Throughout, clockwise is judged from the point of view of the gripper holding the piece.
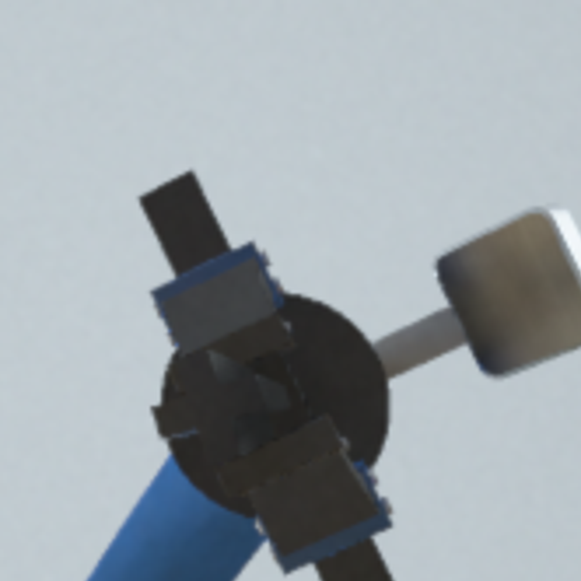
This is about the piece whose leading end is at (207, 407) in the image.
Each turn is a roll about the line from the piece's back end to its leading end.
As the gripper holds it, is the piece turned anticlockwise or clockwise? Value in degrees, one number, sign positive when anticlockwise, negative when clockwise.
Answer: 8
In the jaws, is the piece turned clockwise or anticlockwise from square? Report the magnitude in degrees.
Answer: 8° anticlockwise
